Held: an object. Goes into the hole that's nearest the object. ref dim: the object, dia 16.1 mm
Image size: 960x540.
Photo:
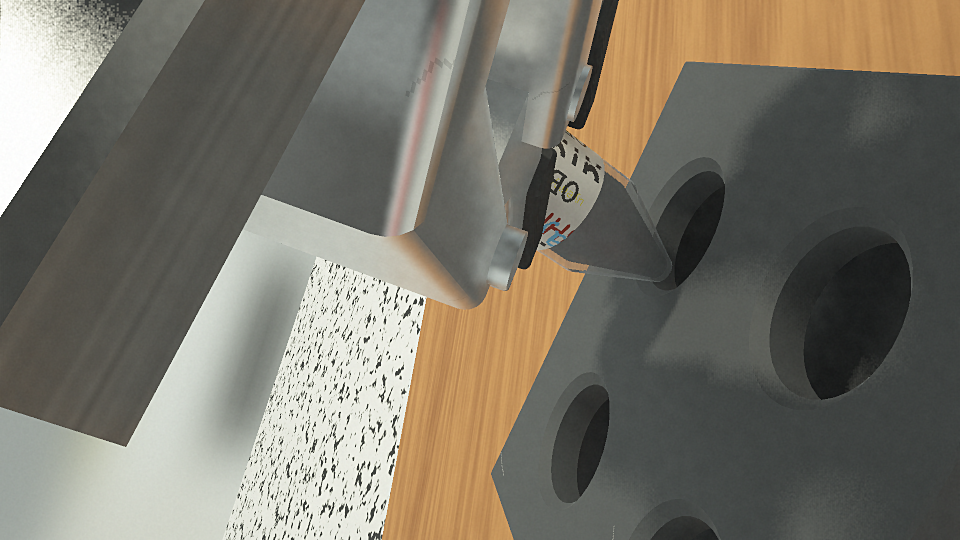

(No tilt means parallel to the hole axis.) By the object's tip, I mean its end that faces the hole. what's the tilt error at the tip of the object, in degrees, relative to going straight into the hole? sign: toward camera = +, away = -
-9°

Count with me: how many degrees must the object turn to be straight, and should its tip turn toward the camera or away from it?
9 degrees, toward the camera.

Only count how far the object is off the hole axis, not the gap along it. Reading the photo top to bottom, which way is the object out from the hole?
Toward the bottom

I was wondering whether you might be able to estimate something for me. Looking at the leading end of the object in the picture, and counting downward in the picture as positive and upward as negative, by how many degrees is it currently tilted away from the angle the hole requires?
+11°

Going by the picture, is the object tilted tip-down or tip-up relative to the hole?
tip-down

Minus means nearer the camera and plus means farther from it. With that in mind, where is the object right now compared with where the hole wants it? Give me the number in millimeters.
-2.9 mm

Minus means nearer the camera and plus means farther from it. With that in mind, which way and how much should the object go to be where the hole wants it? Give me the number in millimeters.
+2.9 mm

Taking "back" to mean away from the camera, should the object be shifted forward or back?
back
